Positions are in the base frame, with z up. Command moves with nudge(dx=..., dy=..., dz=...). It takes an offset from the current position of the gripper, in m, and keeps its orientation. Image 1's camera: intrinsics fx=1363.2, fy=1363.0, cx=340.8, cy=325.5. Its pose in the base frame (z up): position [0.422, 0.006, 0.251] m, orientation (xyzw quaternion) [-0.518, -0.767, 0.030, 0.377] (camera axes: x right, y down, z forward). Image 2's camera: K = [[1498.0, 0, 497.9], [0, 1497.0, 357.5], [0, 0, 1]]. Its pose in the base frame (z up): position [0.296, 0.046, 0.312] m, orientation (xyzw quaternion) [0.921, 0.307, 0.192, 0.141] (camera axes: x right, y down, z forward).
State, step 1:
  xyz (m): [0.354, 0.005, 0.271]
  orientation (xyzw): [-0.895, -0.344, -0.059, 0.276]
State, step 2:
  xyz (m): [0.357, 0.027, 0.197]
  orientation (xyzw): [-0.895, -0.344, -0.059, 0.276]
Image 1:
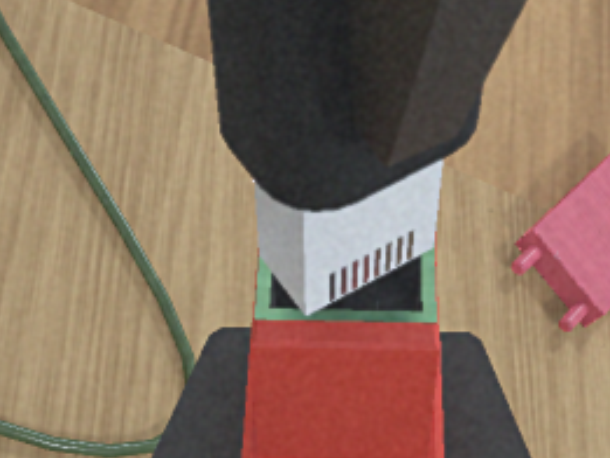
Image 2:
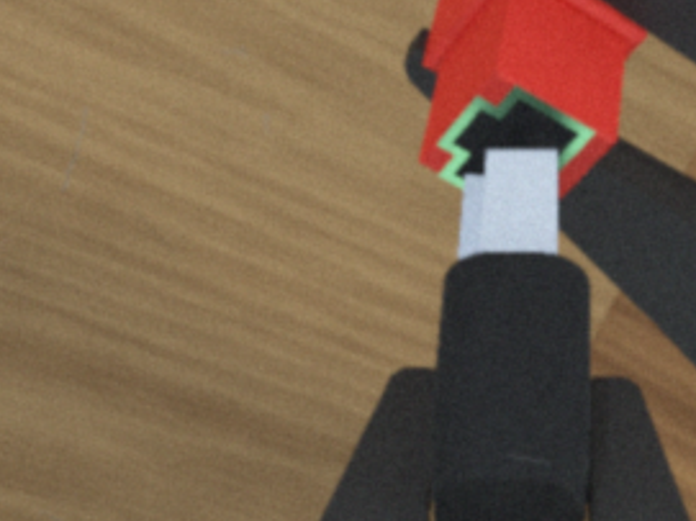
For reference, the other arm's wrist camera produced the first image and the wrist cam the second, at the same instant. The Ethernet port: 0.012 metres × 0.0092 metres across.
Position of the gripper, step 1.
[0.354, 0.005, 0.271]
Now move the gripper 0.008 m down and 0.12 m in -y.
nudge(dx=0.000, dy=-0.120, dz=-0.008)
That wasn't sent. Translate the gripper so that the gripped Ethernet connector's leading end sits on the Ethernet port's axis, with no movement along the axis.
nudge(dx=-0.002, dy=0.000, dz=0.000)
